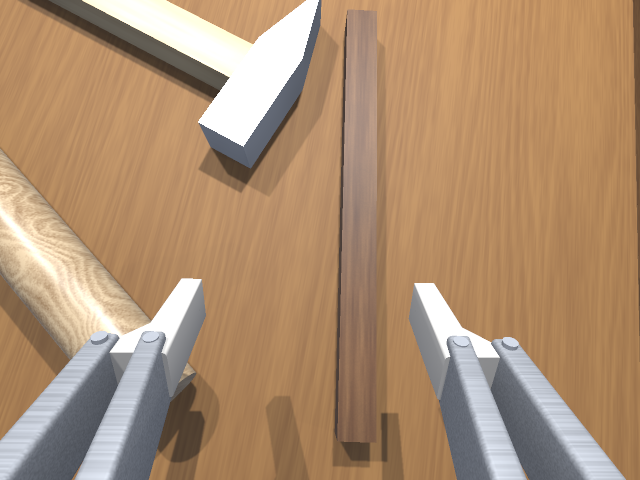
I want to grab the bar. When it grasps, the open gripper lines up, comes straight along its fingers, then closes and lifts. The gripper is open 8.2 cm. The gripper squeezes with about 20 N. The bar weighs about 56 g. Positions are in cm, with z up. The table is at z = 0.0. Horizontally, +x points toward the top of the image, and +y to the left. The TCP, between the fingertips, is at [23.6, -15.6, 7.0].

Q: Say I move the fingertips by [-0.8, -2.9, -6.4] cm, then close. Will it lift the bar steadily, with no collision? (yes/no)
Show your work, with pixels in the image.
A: Open fingertips: [286, 324] and [435, 327]
Their height above the table: 0.7 cm
Way in: clear.
The fingers overlap it by 2.4 cm from their tips.
Width at the pads: 1.8 cm
Once gripped, the pads press on it head-on.
Weight: about 56 g
Center of mass: [357, 202]
The pads can hold that.
Answer: yes
